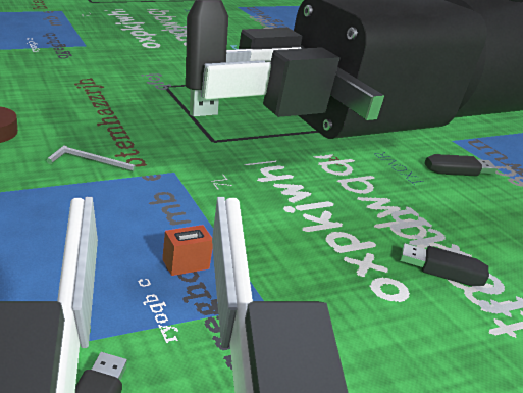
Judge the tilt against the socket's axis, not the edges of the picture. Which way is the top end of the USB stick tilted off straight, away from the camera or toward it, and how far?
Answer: Away from the camera, 10.3 degrees
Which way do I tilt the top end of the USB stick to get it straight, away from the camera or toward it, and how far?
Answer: Toward the camera, 10.3 degrees
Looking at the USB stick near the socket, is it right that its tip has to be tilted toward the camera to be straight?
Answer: No
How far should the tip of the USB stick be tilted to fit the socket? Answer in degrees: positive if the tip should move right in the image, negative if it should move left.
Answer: -4.6°
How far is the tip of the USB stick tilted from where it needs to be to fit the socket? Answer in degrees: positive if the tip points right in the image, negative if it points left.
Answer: +4.6°
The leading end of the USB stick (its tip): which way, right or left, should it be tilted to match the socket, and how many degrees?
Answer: Left, 4.6°
